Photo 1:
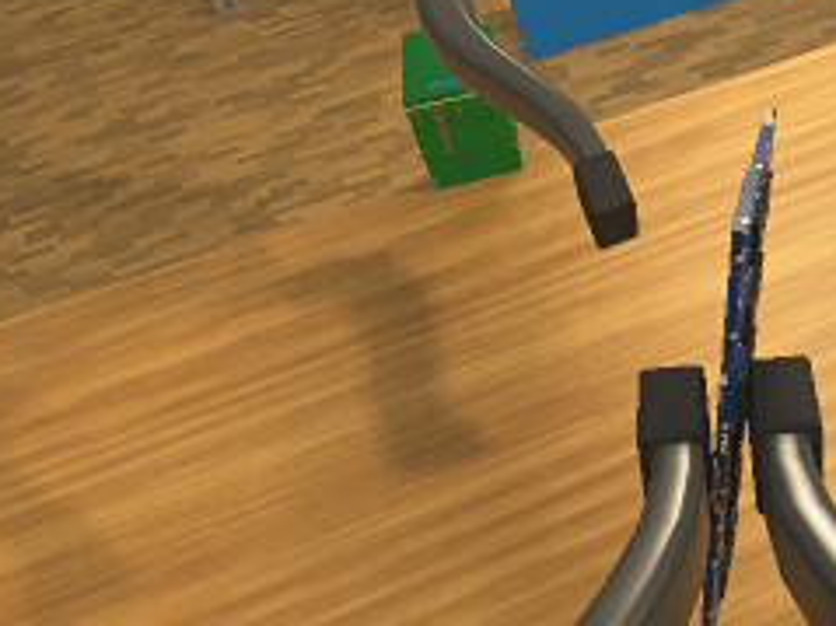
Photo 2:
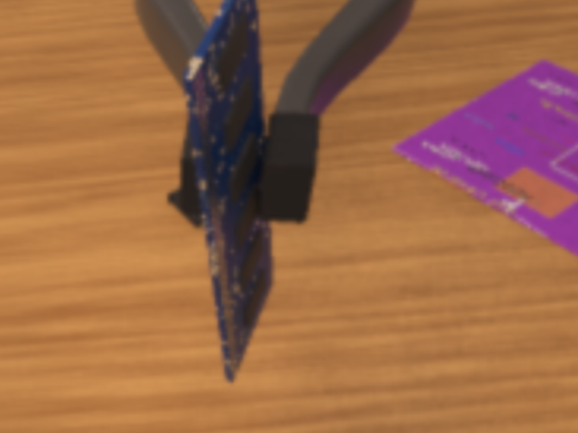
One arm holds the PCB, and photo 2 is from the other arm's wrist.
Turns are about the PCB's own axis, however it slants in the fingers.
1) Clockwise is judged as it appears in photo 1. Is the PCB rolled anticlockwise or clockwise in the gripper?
Clockwise
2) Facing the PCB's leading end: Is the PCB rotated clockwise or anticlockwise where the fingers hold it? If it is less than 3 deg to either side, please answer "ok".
Anticlockwise
